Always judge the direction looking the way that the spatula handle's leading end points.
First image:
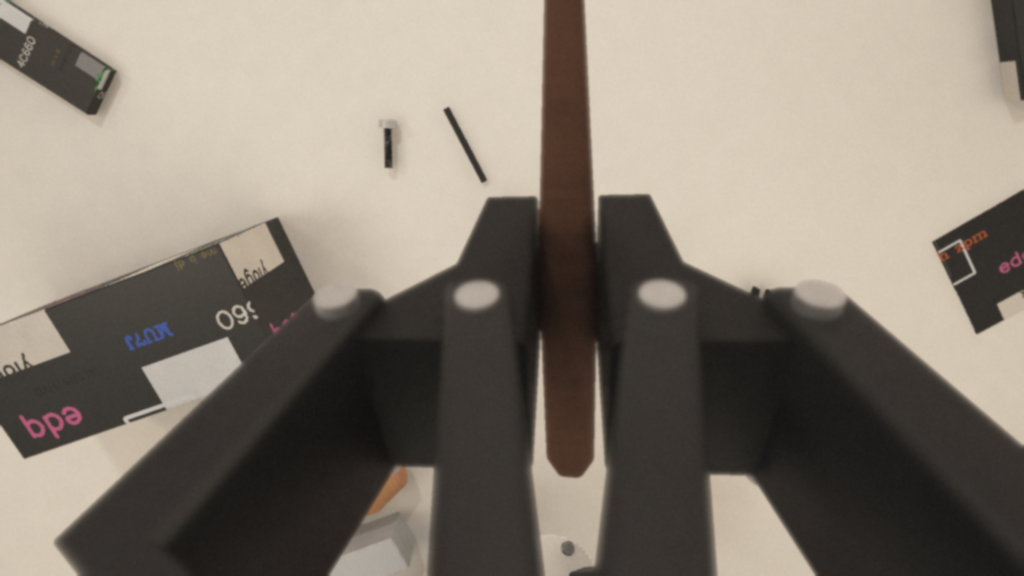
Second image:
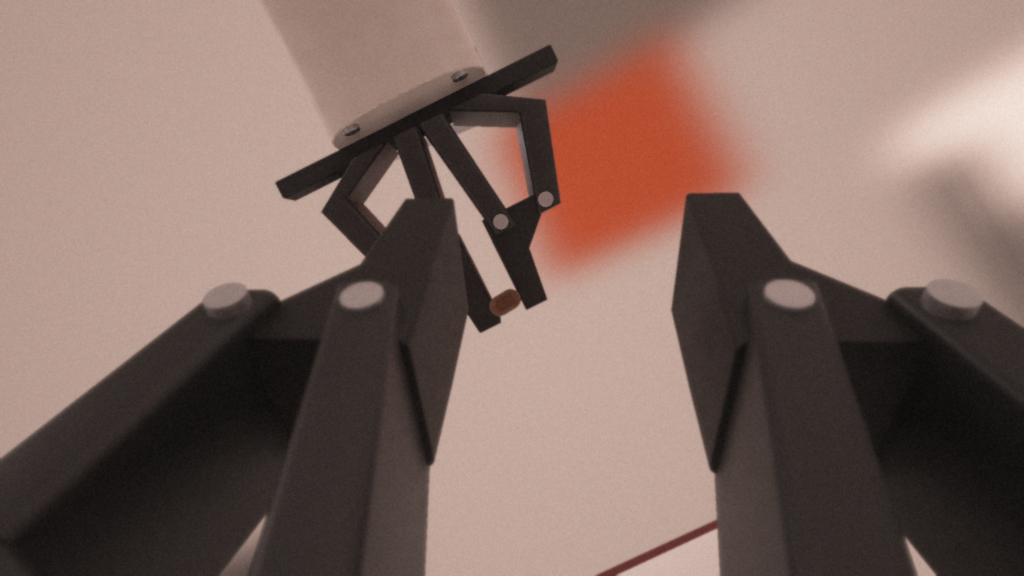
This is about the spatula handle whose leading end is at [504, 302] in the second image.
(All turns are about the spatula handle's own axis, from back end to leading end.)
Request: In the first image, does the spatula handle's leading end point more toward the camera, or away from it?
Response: Away

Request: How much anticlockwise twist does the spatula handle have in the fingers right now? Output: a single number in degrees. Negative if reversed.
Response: -4.8
